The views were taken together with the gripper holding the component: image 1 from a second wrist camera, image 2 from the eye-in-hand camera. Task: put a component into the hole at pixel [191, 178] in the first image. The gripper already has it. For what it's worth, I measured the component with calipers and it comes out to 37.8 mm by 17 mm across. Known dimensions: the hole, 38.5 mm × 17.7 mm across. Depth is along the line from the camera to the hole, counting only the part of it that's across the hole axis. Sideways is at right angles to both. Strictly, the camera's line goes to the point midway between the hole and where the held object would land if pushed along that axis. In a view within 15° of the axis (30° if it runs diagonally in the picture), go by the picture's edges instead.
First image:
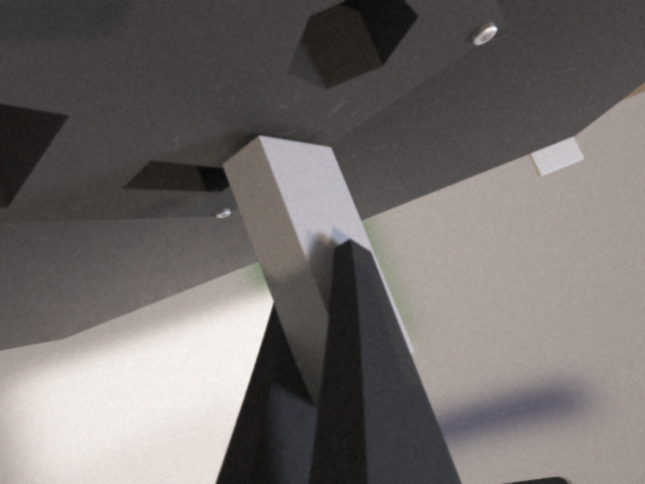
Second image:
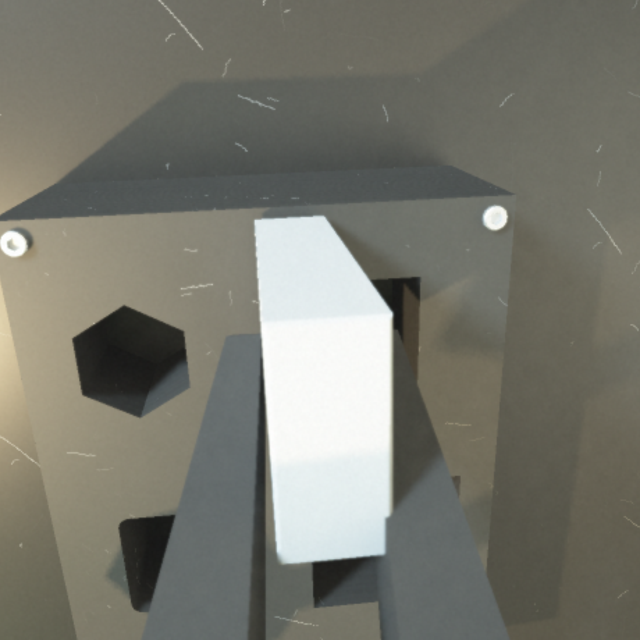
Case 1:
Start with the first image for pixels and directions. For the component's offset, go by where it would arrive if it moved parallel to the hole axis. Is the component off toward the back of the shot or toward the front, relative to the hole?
Toward the front

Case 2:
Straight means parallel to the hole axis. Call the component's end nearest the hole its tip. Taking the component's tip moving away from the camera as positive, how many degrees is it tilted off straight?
-2°

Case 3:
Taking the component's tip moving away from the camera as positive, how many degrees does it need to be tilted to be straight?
2°

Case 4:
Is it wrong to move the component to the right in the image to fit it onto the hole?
Yes
